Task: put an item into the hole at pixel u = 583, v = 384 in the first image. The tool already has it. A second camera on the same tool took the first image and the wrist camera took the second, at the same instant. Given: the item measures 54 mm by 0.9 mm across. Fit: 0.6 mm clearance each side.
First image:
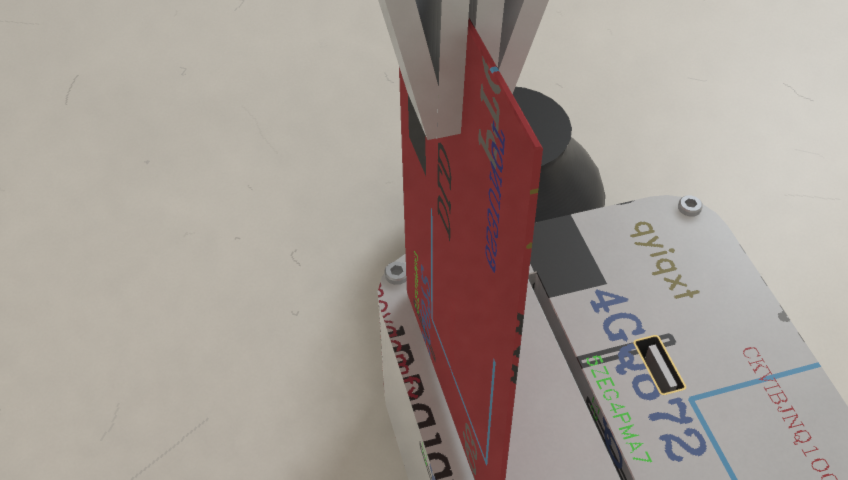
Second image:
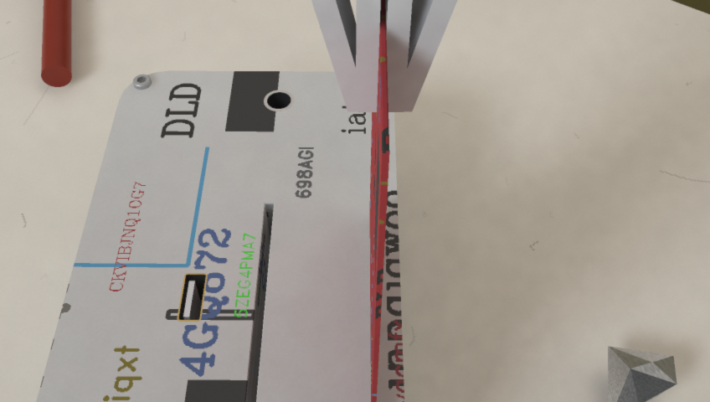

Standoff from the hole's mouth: 1 mm
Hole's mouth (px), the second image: (260, 297)
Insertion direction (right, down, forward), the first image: [0.00, 0.65, 0.76]

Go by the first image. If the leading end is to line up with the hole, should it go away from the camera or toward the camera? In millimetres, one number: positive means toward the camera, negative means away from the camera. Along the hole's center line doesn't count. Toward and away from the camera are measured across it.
-9

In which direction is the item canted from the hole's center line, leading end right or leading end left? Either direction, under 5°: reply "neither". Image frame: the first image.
neither
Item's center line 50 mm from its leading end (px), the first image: (452, 213)
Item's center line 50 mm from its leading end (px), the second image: (376, 166)
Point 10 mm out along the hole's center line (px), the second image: (256, 273)
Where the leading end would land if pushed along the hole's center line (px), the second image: (372, 308)

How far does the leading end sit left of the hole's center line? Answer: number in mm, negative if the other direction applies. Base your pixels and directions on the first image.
24

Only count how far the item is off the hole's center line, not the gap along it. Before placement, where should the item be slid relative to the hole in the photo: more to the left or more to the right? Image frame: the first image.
It should be slid more to the right.
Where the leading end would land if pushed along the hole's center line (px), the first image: (448, 404)
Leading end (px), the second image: (372, 306)
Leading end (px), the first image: (448, 401)

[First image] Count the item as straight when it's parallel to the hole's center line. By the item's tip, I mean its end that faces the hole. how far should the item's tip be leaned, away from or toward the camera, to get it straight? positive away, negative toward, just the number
+2°
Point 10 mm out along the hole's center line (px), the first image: (590, 354)

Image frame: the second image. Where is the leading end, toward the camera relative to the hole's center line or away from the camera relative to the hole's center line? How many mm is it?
Toward, 5 mm
